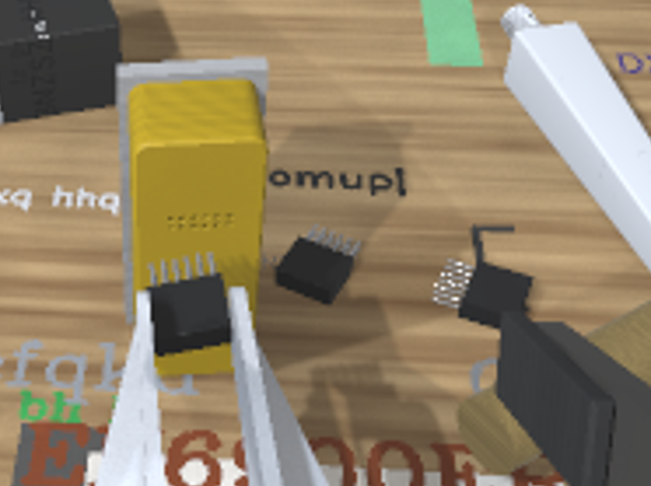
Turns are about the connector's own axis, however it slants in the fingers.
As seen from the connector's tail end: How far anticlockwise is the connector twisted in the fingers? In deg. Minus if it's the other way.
10
